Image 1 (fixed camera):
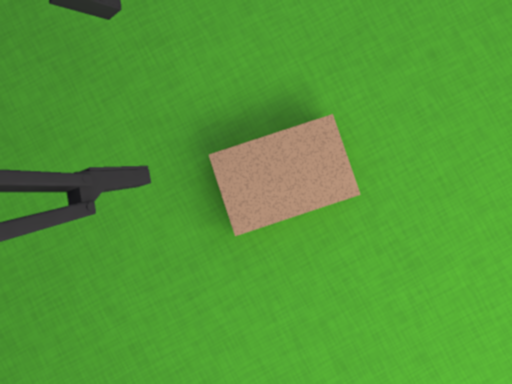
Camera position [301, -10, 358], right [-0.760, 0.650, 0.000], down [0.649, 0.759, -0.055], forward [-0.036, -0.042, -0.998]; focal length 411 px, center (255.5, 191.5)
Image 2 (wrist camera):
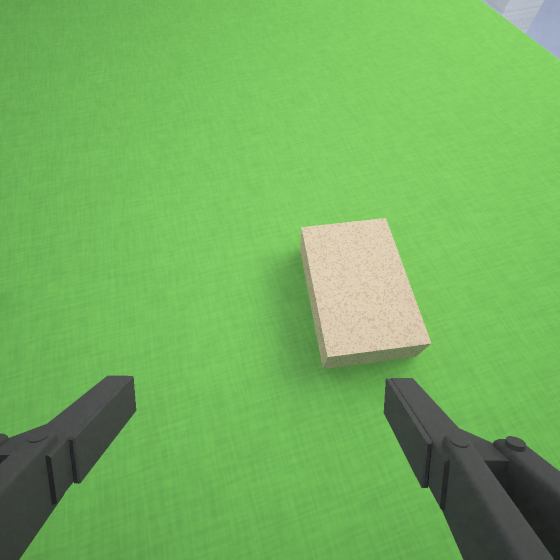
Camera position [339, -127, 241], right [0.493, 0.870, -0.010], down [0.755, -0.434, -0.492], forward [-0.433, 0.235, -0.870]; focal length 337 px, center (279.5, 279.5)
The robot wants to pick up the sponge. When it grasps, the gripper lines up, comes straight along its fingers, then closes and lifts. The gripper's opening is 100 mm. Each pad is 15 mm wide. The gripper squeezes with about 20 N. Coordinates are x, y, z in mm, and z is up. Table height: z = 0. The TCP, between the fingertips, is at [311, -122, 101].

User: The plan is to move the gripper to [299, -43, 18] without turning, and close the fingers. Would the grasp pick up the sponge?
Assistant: Yes

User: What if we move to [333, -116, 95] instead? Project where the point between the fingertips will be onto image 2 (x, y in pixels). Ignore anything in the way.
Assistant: [299, 439]

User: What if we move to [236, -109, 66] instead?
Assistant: [223, 281]
